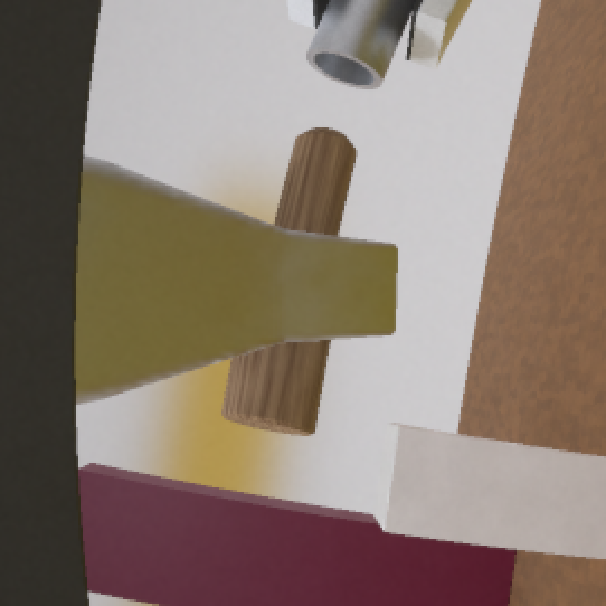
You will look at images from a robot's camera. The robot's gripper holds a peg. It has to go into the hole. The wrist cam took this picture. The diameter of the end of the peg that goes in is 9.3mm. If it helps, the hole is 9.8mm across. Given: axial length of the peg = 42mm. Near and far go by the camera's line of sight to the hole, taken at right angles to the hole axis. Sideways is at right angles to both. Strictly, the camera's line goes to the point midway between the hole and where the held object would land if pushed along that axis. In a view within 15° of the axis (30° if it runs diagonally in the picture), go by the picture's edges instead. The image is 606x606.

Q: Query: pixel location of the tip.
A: (328, 136)
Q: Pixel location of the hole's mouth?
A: (343, 69)
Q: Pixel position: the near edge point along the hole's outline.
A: (348, 58)
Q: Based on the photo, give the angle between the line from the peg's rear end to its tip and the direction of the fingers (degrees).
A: 73°
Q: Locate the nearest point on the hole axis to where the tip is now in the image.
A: (318, 132)
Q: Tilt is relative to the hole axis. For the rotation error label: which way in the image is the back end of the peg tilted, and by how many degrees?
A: Right, 7°
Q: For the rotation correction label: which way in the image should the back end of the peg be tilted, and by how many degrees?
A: Left, 7°
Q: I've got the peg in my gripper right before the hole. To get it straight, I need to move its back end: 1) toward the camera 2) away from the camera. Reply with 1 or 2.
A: 2
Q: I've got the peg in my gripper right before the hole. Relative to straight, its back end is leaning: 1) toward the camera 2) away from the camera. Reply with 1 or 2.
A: 1
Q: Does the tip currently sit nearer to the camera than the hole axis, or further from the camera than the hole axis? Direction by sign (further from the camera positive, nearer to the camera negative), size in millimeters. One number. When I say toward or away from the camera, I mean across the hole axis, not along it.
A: 0.1
